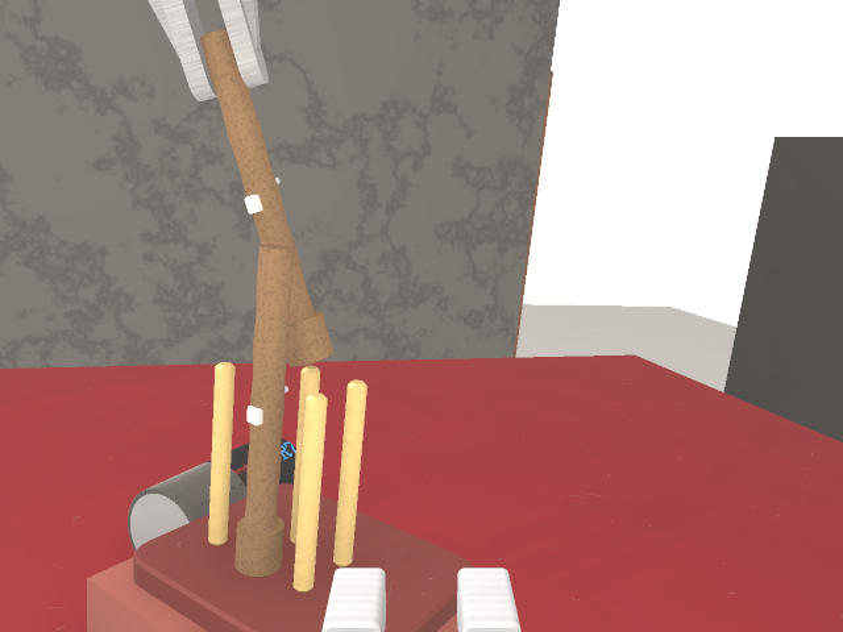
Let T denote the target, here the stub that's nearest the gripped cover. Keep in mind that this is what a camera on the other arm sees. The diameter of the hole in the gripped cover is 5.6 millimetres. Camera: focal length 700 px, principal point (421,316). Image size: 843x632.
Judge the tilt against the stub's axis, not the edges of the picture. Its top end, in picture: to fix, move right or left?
right
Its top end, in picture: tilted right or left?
left
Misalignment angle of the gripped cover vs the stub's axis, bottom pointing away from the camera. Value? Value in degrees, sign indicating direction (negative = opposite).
-5
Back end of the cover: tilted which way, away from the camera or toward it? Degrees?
Away from the camera, 5°
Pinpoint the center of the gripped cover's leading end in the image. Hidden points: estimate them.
(312,359)
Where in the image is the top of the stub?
(311,367)
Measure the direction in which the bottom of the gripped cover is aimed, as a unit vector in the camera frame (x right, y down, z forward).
[0.25, 0.95, 0.17]
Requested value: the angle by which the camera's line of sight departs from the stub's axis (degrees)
73
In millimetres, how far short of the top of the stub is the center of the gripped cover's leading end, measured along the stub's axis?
2.2 mm
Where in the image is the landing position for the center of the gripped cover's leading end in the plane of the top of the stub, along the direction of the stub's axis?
(311,367)
